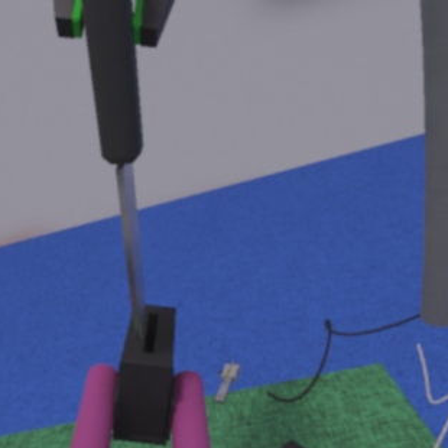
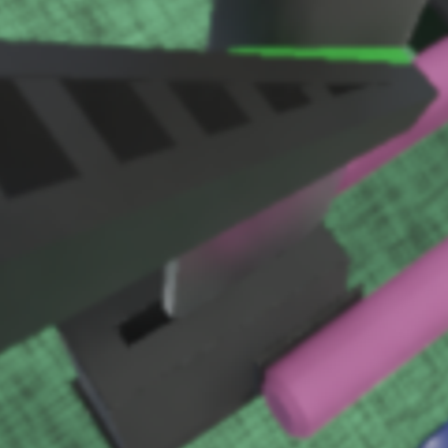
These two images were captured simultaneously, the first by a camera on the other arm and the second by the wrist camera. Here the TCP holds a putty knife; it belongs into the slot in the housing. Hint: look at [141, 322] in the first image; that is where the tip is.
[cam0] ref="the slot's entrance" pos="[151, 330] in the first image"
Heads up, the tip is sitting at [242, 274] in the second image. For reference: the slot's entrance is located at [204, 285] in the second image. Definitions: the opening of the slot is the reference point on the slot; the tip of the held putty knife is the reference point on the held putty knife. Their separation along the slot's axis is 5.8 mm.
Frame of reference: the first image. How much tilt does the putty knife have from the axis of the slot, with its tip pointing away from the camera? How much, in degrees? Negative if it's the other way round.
1
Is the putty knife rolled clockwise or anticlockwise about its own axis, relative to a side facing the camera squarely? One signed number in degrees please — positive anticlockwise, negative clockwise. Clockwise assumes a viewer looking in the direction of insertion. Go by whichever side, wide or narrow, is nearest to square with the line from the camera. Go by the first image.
-7
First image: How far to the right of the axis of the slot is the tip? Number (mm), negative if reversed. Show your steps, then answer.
Tip at [141, 322], slot at [151, 330]
Gap along the axis ≈ 5.8 mm
Pushed straight in, it lands at [140, 336]
Its miss has a component of 10.7 px to the left
Scale that way ≈ 2.7 px/mm
Offset = 10.7 / 2.7 = 4.0 mm
=> -4.0
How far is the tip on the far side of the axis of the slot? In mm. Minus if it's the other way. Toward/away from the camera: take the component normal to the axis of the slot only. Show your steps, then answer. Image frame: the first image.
The first image: tip at [141, 322], slot at [151, 330]
The second image: tip at [242, 274], slot at [204, 285]
Let g be the gap along the axis, d the offset away from the first image's camera, and s the offset to the right in the first image
s ≈ -4.0 mm
In the first image it looks 2.6 mm out along the axis: 0.85 g + 0.52 d + 0.01 s = 2.6
In the second image it looks 5.8 mm across the axis (right is positive): -0.9 d - 0.43 s = 5.8
Solving: g = 5.9 mm, d = -4.5 mm
=> -4.5
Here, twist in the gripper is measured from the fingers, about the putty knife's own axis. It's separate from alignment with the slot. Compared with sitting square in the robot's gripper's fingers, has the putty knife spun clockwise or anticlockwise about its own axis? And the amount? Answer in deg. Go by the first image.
0 deg
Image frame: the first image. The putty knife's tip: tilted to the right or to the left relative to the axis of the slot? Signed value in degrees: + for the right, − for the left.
9
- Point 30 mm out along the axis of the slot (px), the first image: [158, 255]
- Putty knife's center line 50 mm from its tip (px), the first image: [126, 176]
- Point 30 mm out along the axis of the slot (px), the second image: [191, 203]
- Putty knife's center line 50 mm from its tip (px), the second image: [276, 158]
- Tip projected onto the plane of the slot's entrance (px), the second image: [243, 288]
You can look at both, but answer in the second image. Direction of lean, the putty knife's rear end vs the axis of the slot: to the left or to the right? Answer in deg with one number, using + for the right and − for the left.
5
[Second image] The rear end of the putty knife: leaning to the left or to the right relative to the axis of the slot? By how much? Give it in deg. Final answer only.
Right, 5 deg
